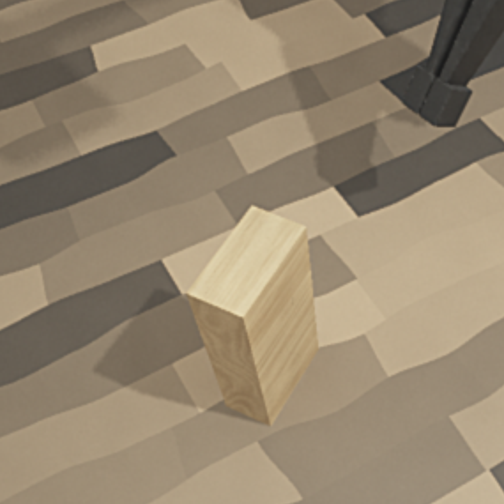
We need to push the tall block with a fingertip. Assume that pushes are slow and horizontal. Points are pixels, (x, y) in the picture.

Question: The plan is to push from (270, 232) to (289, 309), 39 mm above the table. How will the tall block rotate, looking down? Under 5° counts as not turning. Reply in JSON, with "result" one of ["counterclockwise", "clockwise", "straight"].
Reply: {"result": "clockwise"}
